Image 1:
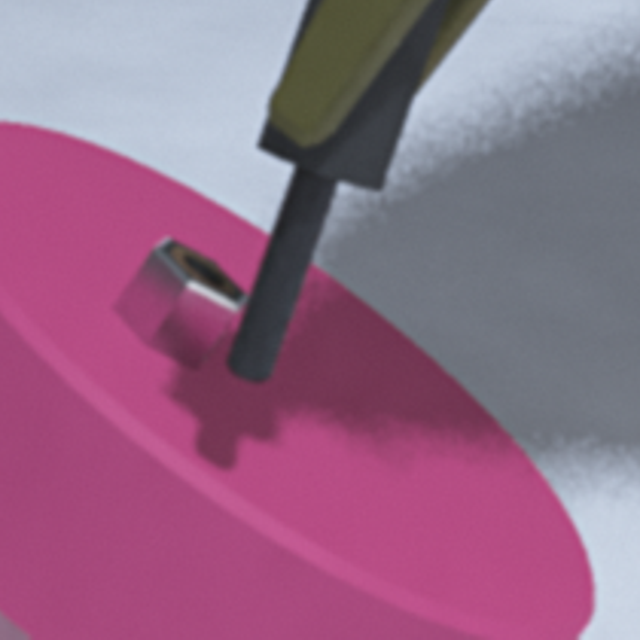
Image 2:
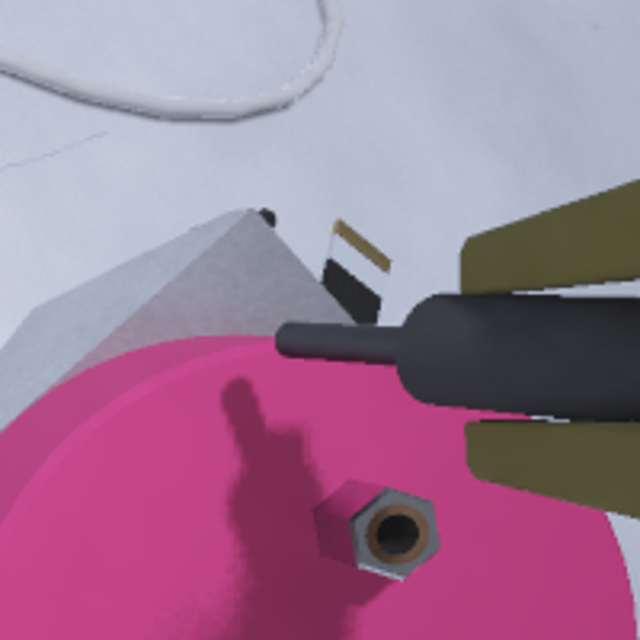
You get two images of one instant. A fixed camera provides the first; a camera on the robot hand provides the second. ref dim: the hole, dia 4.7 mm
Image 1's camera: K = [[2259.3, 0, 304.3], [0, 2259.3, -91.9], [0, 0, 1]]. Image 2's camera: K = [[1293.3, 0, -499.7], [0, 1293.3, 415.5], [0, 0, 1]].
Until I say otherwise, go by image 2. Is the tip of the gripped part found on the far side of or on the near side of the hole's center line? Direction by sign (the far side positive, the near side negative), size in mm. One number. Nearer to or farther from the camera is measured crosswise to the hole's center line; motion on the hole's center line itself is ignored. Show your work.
Image 2: tip at [284, 339], hole at [397, 534]
Image 1: tip at [245, 377], hole at [203, 270]
Let g be the gap along the axis, d the offset away from image 2's camera, and s the offset downward in image 2
s ≈ -19.5 mm
In image 2 it looks -15.3 mm out along the axis: 0.56 g + 0.83 d + 0.08 s = -15.3
In image 1 it looks -5.0 mm out along the axis: 0.96 g + 0.12 d + 0.25 s = -5.0
Solving: g = 2.1 mm, d = -18.0 mm
=> -18.0
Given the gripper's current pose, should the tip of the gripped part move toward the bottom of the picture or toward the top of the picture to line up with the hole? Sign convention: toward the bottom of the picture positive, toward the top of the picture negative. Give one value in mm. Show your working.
Tip at [284, 339], hole at [397, 534]
Gap along the axis ≈ 2.1 mm
Pushed straight in, it lands at [274, 339]
Its miss has a component of 173.7 px toward the top of the picture
Scale that way ≈ 8.92 px/mm
Offset = 173.7 / 8.92 = 19.5 mm
=> 19.5
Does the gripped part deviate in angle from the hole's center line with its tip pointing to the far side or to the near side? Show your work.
If it were straight, the gripped part would be seen about 29° from end-on
It's seen about 46° from end-on
Its tail end leans 46 - 29 = 17° to the far side, so its tip points to the near side
=> Near side
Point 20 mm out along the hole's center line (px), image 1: [324, 96]
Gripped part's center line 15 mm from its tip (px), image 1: [306, 203]
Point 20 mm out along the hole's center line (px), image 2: [531, 570]
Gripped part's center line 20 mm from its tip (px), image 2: [459, 350]
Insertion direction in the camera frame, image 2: [0.03, -0.08, 1.00]
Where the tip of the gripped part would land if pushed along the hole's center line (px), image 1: [231, 397]
